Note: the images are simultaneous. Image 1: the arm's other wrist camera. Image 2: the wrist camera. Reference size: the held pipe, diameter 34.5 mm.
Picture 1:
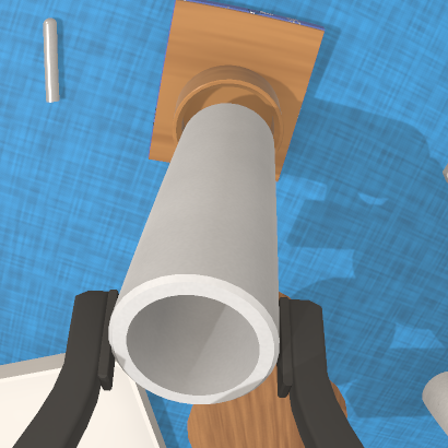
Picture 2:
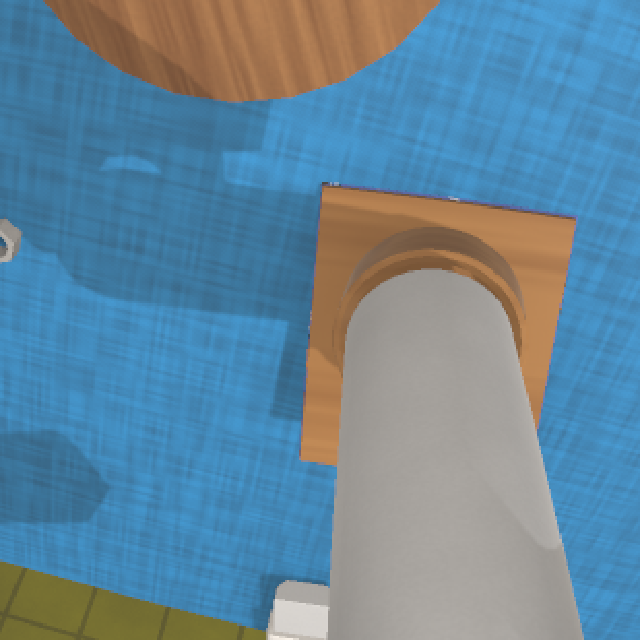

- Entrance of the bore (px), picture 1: x=228, y=131
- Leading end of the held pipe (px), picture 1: x=227, y=147
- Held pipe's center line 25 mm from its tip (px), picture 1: x=222, y=174
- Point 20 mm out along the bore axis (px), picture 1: x=228, y=155
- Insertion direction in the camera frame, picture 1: [-0.01, -0.69, 0.72]
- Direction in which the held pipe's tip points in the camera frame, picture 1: [0.06, -0.62, 0.79]
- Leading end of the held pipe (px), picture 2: x=429, y=346
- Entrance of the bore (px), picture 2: x=430, y=343
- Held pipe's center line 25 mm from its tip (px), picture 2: x=434, y=409
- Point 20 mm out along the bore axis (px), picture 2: x=426, y=382
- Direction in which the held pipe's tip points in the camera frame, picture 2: [-0.08, -0.54, 0.84]
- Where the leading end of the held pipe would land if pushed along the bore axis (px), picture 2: x=430, y=331
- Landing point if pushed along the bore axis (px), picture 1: x=227, y=138
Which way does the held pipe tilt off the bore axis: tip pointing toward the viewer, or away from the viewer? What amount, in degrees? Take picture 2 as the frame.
5.1° toward
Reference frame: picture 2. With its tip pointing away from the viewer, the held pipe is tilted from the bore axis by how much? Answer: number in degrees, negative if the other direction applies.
-5.1
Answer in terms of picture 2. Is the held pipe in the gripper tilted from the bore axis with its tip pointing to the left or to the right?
Left
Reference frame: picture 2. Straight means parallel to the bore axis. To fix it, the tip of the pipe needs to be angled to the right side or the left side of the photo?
It needs to be angled to the right side.
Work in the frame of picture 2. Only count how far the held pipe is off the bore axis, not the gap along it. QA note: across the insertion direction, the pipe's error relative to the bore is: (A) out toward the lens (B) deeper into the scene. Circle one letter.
A
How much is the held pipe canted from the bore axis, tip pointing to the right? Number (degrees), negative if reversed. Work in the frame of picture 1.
4.0
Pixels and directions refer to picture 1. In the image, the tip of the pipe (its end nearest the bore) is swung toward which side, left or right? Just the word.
right
